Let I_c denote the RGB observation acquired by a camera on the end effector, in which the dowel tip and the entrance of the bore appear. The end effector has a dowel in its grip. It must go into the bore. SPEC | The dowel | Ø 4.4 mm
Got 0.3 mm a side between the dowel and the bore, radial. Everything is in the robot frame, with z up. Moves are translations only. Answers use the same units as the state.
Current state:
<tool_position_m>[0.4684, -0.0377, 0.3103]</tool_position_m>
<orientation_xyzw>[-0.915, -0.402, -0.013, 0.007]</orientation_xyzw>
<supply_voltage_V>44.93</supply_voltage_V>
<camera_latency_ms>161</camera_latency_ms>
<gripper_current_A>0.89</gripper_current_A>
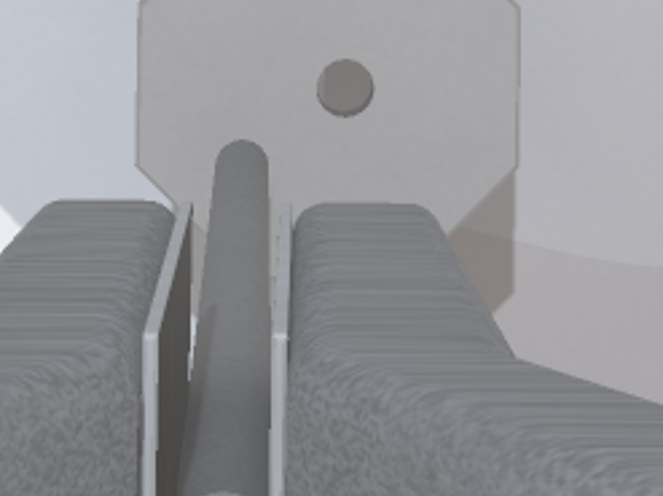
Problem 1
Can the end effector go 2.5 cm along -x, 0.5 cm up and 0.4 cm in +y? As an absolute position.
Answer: [0.4434, -0.0337, 0.3153]
